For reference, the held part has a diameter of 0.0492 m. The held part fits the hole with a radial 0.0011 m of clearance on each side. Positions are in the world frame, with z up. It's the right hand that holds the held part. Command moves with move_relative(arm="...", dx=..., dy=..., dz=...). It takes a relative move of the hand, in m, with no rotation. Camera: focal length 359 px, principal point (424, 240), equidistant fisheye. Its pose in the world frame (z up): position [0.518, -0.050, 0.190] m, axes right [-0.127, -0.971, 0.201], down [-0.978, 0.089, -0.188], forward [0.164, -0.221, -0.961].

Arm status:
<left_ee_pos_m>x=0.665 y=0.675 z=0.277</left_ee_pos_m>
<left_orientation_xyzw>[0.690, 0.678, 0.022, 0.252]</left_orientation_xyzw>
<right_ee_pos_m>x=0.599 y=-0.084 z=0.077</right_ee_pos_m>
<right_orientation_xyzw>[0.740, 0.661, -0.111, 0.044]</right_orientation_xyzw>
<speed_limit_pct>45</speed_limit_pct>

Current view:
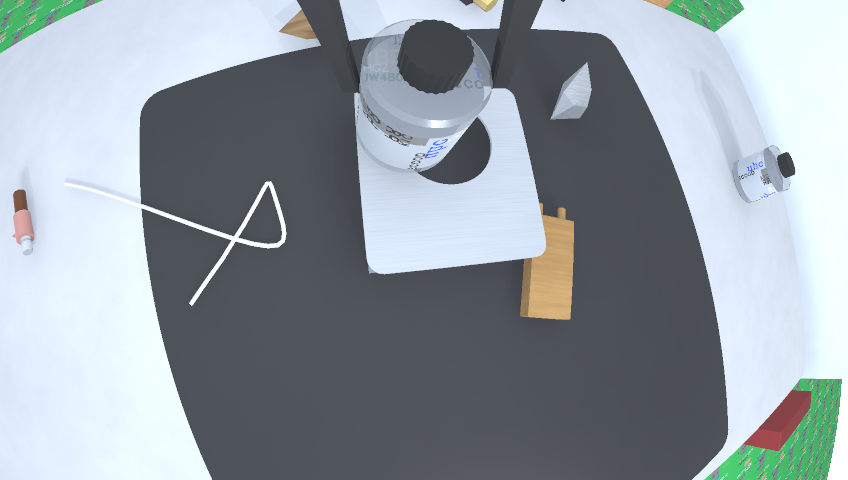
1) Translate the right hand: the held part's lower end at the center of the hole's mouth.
move_relative(arm="right", dx=-0.004, dy=-0.022, dz=-0.004)
